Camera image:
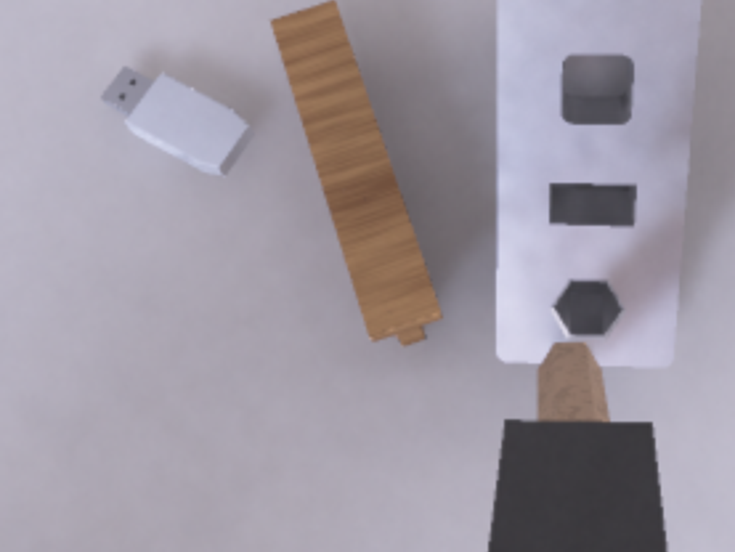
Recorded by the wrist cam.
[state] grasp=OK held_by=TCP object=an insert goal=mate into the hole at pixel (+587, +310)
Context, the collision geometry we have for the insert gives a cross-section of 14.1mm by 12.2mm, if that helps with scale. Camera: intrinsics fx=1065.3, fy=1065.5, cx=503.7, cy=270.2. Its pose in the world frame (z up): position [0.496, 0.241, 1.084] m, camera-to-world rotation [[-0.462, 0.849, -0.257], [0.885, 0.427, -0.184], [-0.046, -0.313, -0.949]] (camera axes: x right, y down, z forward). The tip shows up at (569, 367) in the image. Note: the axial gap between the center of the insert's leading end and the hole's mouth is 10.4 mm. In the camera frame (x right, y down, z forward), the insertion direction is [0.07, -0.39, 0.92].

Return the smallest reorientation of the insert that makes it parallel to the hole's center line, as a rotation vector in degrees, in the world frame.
[-2, 8, -1]
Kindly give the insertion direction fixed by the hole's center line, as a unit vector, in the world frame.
[-0.60, -0.28, -0.75]
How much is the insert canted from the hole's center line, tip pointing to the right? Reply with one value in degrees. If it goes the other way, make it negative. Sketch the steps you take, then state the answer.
Tip at (569, 367)
20 mm back along its center line: (572, 401)
If it were straight, that would be at (568, 414)
The difference has a component of 3.9 px to the right
At about 4.9 px/mm, that's 3.9 / 4.9 = 0.8 mm
Its back end leans asin(0.8 / 20) = 2° that way, so its tip points to the left
So: -2
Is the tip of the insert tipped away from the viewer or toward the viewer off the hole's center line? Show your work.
Tip at (569, 367)
20 mm back along its center line: (572, 401)
If it were straight, that would be at (568, 414)
The difference has a component of 12.0 px toward the viewer
At about 4.25 px/mm, that's 12.0 / 4.25 = 2.8 mm
Its back end leans asin(2.8 / 20) = 8° that way, so its tip points away from the viewer
So: away
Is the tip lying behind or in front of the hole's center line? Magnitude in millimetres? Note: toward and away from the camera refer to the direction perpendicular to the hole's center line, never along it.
9.3 mm behind
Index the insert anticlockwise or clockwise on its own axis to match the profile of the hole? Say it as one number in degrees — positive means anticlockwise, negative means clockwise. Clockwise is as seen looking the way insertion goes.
-2
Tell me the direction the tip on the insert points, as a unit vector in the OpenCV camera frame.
[0.03, -0.26, 0.97]
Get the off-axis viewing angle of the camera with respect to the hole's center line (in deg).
25
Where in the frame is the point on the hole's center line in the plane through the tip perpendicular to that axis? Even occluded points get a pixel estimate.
(588, 330)
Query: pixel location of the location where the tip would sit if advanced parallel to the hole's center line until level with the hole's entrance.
(570, 346)
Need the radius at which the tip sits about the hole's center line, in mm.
10.1
